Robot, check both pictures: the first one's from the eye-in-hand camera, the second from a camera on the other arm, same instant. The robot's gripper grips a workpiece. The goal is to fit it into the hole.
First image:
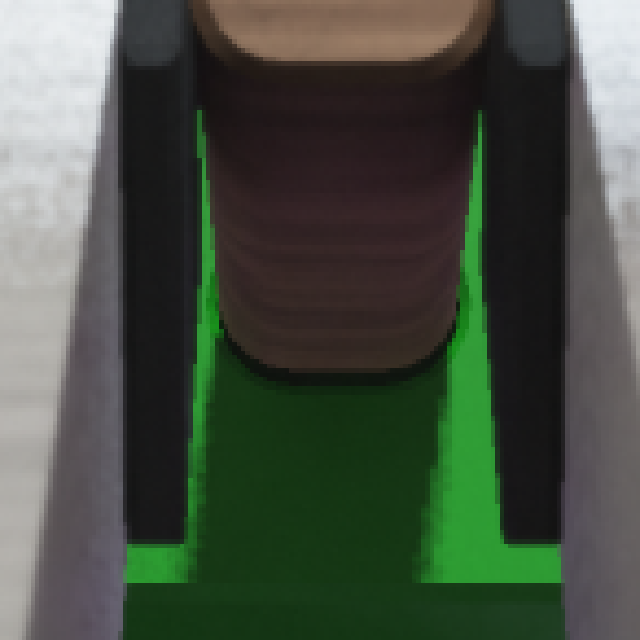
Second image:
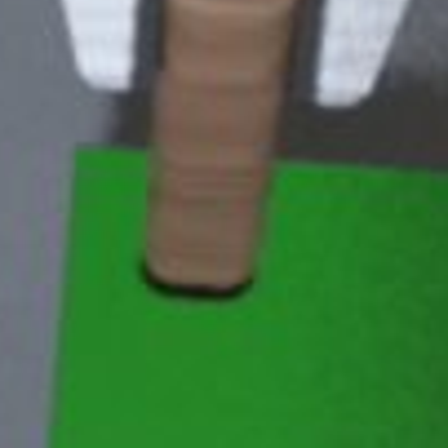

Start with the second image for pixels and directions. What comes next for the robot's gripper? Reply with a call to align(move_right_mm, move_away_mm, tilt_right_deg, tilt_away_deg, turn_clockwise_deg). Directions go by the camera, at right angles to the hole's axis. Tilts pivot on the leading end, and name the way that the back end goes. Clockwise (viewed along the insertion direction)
align(0.0, 0.0, 0, 0, 0)
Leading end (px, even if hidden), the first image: [337, 295]
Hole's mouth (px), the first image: [338, 303]
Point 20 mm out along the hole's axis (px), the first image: [341, 159]
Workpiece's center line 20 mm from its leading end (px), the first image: [340, 149]
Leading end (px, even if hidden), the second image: [199, 255]
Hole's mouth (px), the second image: [197, 263]
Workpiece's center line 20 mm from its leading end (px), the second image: [215, 119]
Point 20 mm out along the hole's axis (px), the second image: [213, 129]
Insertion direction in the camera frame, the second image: [-0.01, 0.53, 0.85]
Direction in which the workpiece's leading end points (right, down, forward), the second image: [-0.01, 0.53, 0.85]
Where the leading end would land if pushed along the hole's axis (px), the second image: [198, 263]
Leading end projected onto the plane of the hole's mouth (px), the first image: [337, 304]
